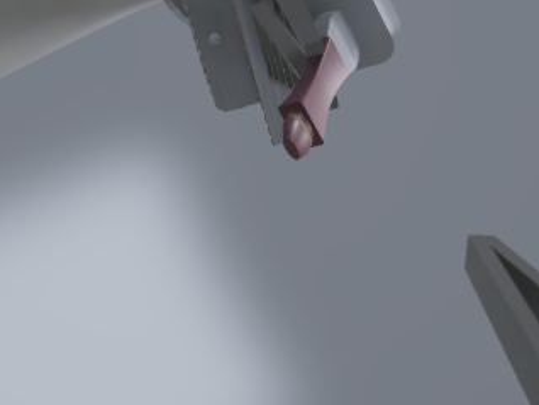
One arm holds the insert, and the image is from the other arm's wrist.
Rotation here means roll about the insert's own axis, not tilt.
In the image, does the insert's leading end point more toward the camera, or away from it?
toward

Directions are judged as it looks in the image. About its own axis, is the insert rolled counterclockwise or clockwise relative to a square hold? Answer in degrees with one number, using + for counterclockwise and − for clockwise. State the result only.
11

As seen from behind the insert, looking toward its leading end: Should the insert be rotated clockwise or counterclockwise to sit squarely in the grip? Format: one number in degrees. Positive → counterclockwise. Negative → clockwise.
11

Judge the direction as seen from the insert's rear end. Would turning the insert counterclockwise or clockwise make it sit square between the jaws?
counterclockwise

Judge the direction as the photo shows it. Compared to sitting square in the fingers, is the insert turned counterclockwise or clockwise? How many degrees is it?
11° counterclockwise
